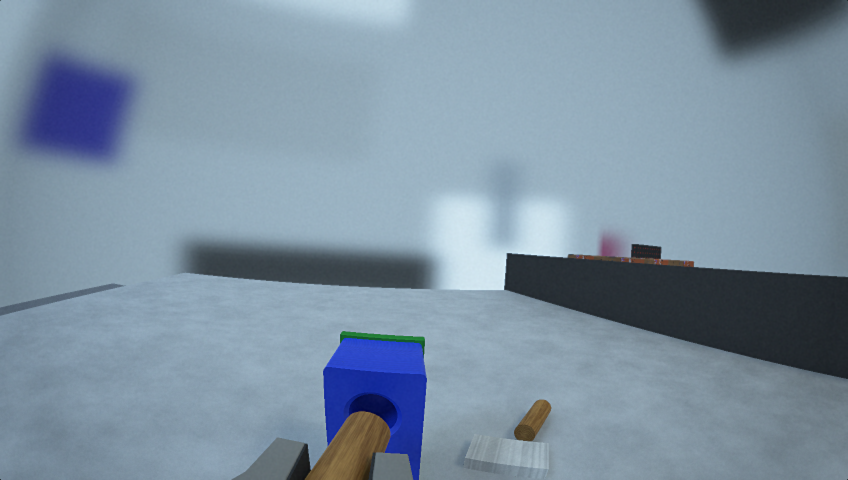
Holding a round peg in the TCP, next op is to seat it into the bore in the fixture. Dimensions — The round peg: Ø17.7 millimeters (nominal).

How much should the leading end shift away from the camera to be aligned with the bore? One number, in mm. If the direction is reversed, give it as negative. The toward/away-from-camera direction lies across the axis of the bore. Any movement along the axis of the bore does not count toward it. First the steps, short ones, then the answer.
Leading end at (367, 431), bore at (372, 417)
Gap along the axis ≈ 18.4 mm
Pushed straight in, it lands at (372, 407)
Its miss has a component of 9.6 px toward the camera
Scale that way ≈ 1.87 px/mm
Offset = 9.6 / 1.87 = 5.1 mm
So: +5.1
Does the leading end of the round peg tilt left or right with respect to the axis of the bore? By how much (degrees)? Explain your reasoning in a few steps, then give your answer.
Leading end at (367, 431)
20 mm back along its center line: (350, 462)
If it were straight, that would be at (360, 464)
The difference has a component of 10.2 px left
At about 3.2 px/mm, that's 10.2 / 3.2 = 3.2 mm
Its tail end leans asin(3.2 / 20) = 9° that way, so its leading end points right
So: 9 degrees right
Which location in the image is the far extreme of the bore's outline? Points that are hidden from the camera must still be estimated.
(368, 435)
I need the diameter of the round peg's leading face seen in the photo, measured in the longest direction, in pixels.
48
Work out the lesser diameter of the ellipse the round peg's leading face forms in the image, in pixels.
35
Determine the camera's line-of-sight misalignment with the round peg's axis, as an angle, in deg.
38
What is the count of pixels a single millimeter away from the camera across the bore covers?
1.8
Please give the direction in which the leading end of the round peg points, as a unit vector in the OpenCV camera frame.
[0.10, 0.03, 0.99]
